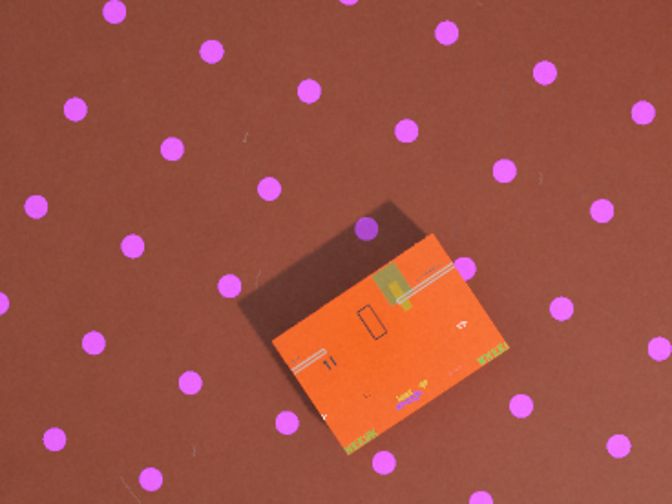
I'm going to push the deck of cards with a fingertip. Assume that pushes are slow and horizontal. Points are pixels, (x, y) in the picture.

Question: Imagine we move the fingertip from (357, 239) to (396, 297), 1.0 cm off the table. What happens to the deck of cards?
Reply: It slides, and turns clockwise by about 15° (seen from above).
